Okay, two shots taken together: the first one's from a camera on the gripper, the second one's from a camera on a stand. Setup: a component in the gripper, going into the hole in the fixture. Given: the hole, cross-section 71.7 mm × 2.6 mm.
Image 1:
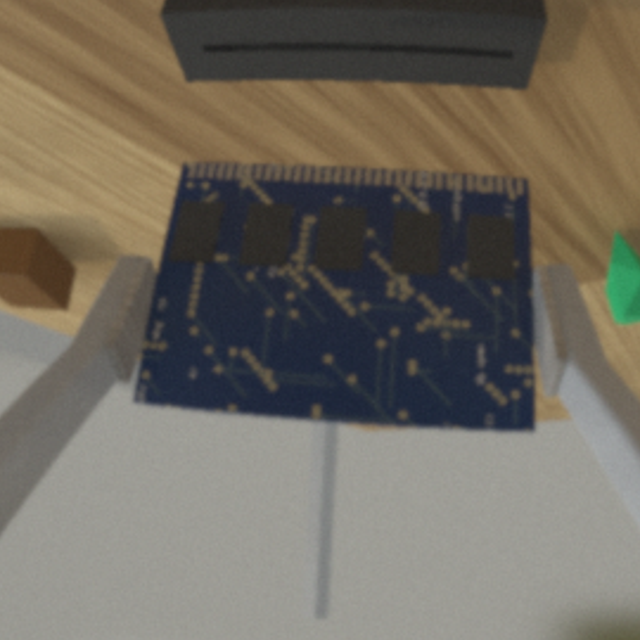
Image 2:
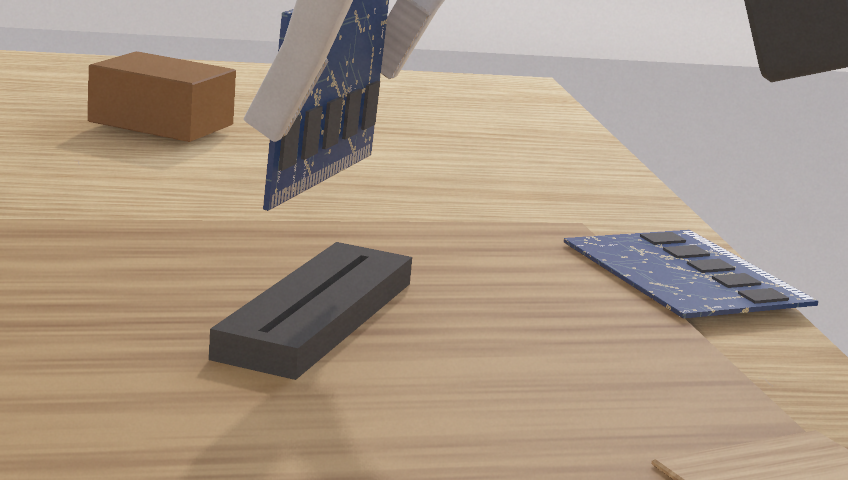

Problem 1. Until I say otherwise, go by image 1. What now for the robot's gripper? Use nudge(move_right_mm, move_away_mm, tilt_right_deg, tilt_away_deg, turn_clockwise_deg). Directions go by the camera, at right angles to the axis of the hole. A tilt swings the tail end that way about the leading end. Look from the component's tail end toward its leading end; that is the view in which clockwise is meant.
nudge(-1.6, -0.6, 1, 2, 0)
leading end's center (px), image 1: [352, 168]
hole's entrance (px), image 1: [355, 47]
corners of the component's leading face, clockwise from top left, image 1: [189, 161], [521, 177], [520, 181], [191, 165]
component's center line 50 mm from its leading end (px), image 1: [328, 418]
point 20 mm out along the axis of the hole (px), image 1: [349, 117]
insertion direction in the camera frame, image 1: [0.04, -0.94, 0.35]
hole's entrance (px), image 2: [317, 291]
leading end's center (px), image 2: [320, 180]
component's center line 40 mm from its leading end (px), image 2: [336, 36]
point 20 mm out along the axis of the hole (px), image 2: [322, 222]
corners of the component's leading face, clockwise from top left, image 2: [265, 208], [364, 155], [369, 156], [270, 210]
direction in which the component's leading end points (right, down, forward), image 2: [-0.12, 0.95, 0.30]
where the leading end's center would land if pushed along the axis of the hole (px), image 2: [313, 292]
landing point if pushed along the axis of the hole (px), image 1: [362, 49]
